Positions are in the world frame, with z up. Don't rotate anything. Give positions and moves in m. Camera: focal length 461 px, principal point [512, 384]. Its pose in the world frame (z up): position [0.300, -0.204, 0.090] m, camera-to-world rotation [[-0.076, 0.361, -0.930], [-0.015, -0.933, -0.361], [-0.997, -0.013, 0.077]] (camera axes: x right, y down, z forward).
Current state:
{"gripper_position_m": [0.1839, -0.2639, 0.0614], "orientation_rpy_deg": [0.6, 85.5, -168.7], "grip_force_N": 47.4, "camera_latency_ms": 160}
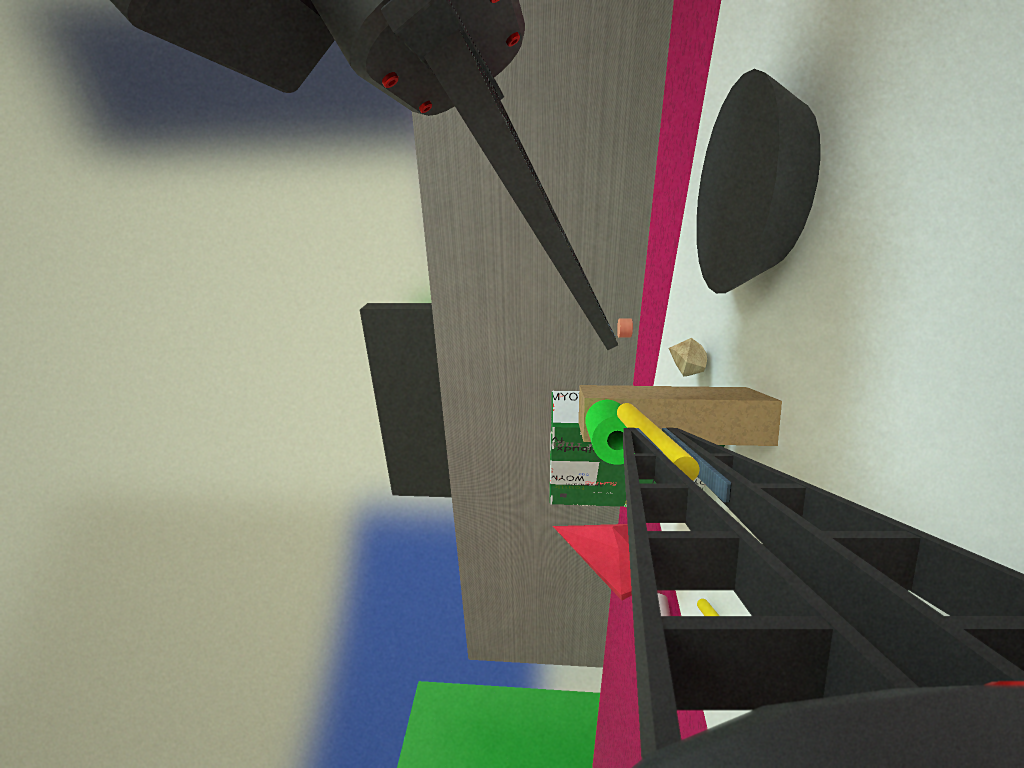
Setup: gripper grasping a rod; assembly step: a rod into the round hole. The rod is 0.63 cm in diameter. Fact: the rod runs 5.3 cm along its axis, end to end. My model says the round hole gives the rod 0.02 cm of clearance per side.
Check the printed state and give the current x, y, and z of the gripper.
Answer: [0.1839, -0.2639, 0.0614]
